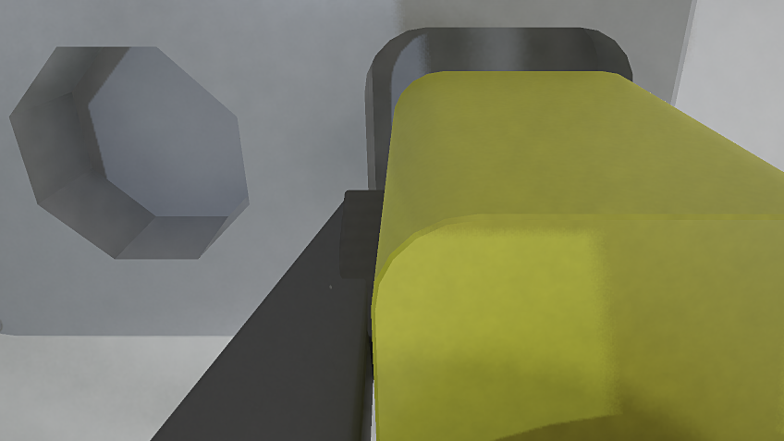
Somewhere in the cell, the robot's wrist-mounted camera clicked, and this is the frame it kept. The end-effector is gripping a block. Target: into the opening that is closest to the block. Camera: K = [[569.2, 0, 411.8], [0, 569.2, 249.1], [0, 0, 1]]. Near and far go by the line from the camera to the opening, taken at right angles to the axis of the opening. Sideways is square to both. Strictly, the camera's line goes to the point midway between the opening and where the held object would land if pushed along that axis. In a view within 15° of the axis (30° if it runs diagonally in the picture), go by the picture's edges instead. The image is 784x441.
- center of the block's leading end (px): (511, 192)
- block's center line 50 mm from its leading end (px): (584, 369)
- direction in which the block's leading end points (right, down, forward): [0.00, -0.46, 0.89]
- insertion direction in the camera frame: [0.00, -0.46, 0.89]
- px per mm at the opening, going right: 5.2
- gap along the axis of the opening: 9 mm
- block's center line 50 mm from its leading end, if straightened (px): (585, 367)
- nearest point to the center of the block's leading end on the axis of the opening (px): (500, 179)
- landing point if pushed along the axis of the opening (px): (504, 175)

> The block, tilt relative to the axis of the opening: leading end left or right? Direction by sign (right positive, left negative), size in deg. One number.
0.1

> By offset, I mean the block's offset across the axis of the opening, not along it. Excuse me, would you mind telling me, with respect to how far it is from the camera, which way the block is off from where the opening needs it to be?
Too far from the camera
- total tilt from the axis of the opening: 0.3 degrees
